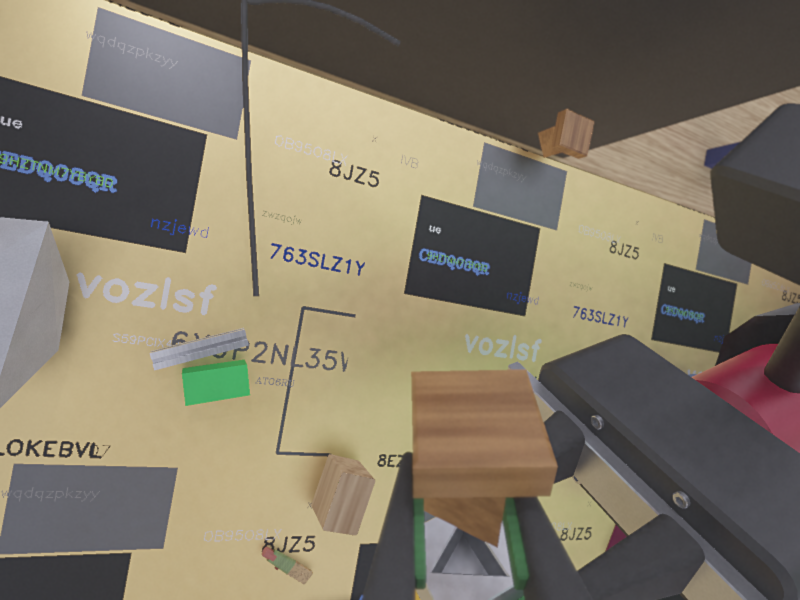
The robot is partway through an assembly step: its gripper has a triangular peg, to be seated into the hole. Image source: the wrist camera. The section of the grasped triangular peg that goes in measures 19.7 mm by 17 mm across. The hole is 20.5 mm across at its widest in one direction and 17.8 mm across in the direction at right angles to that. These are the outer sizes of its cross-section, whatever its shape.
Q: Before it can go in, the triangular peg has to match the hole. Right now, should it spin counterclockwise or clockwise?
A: counterclockwise
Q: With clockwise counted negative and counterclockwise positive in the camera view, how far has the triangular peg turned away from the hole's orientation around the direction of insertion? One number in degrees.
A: -27°
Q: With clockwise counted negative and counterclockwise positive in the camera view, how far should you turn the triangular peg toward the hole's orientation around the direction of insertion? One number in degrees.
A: +27°
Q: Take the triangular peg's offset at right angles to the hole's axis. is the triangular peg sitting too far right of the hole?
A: no
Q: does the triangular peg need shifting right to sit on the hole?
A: yes
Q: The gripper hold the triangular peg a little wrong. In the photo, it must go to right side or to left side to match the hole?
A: Right side
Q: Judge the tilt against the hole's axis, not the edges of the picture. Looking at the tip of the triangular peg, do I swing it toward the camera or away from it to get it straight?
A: Away
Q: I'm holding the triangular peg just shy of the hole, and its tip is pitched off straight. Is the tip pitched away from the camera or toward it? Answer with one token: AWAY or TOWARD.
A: TOWARD
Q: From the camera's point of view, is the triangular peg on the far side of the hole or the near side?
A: The near side
